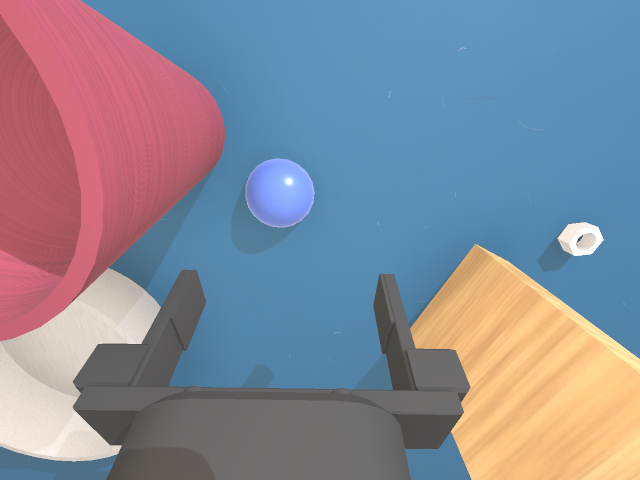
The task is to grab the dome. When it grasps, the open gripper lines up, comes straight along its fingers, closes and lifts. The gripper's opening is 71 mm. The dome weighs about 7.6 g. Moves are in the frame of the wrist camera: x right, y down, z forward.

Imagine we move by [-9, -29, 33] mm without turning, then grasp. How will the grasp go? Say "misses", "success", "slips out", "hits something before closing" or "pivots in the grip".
slips out

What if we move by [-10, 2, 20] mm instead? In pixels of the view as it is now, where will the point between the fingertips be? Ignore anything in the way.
[273, 285]

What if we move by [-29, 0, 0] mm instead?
[218, 287]
